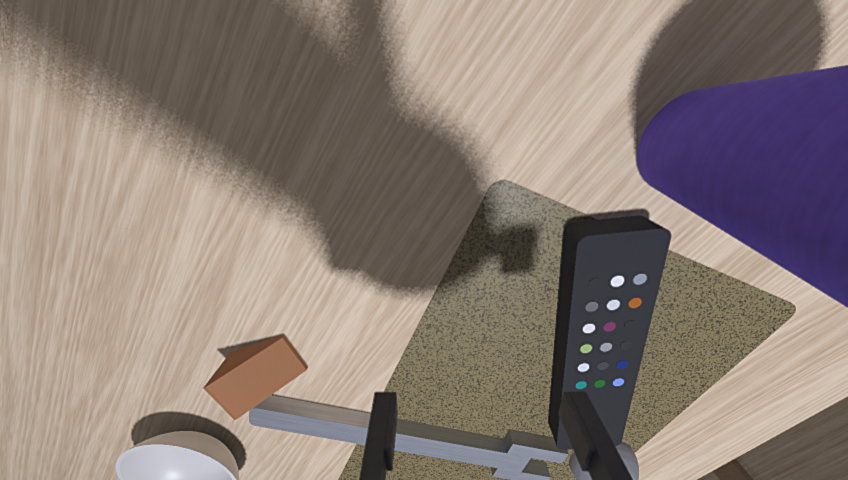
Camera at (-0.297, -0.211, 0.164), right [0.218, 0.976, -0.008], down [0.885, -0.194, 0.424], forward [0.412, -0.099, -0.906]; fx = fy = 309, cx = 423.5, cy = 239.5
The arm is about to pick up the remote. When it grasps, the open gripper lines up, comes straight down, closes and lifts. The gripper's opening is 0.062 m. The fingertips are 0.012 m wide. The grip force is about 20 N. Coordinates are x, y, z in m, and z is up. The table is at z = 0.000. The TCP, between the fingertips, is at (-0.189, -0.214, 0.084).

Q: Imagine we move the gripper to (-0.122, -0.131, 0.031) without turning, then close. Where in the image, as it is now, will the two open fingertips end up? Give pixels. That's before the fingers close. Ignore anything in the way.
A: (566, 378) and (671, 378)

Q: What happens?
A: The fingers miss it, and close on air.
